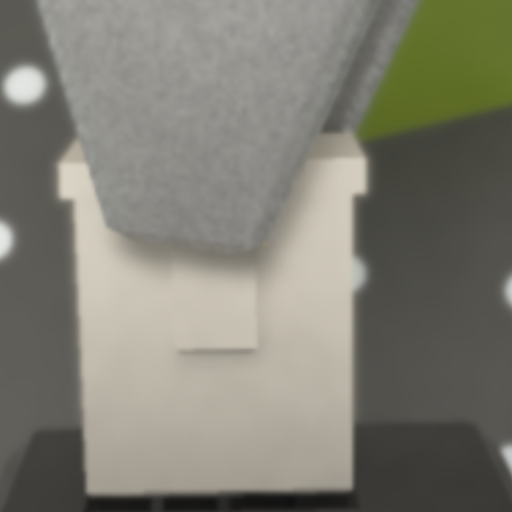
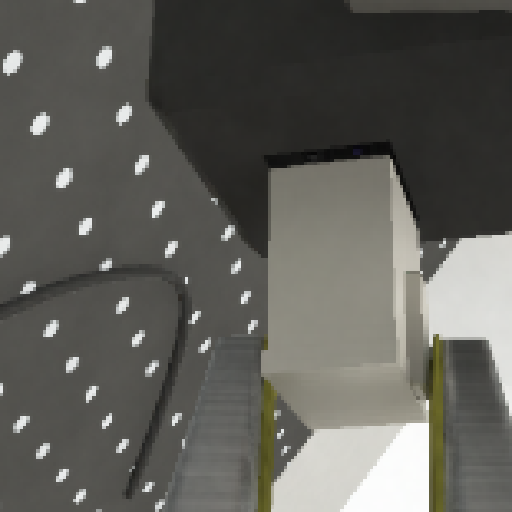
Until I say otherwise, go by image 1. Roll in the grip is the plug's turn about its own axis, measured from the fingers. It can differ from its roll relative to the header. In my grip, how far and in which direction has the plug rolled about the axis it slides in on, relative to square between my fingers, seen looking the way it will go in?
12.0° counterclockwise
